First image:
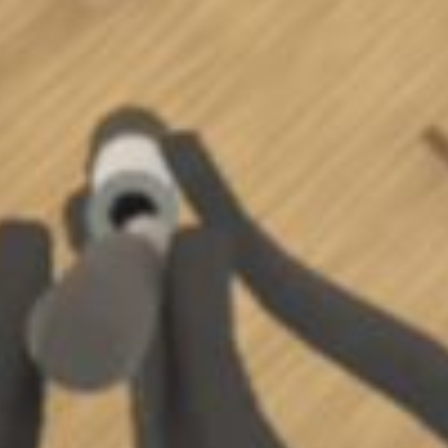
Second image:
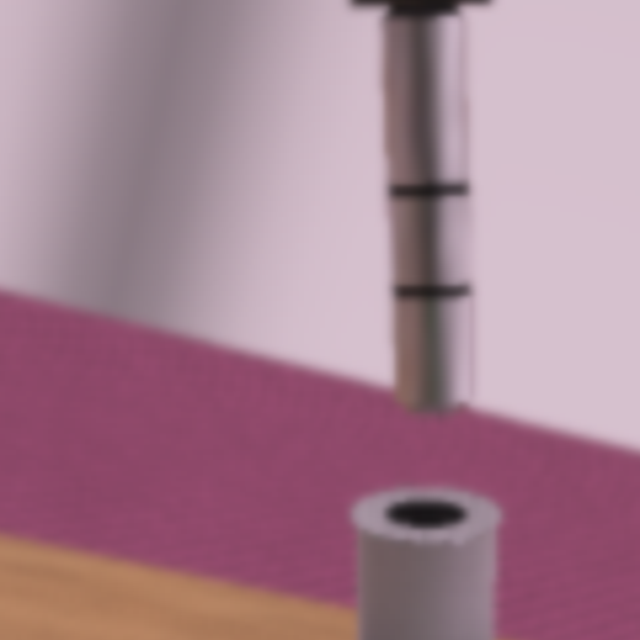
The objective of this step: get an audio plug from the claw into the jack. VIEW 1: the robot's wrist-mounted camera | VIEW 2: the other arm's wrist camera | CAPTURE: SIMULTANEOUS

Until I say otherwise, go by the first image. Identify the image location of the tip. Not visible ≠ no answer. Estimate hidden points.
(147, 240)
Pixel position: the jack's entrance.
(133, 214)
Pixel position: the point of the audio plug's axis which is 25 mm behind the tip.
(127, 271)
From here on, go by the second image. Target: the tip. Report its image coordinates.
(436, 410)
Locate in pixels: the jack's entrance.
(426, 514)
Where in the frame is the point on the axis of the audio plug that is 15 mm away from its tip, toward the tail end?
(429, 215)
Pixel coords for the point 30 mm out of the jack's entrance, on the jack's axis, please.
(429, 140)
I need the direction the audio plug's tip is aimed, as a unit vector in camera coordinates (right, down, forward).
[0.03, 0.94, 0.34]
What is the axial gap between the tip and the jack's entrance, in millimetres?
10
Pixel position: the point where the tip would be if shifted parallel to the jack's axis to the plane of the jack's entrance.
(435, 523)
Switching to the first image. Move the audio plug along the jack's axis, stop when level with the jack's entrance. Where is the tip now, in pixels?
(146, 224)
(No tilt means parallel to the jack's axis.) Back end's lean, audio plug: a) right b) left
b
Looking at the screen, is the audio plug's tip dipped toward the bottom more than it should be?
Yes
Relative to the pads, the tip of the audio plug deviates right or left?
Right
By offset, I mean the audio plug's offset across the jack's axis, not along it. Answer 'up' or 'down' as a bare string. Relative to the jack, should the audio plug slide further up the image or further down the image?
up
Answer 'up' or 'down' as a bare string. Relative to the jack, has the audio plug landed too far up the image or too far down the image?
down
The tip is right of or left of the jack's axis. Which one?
Right
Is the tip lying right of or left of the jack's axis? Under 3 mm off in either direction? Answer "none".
none
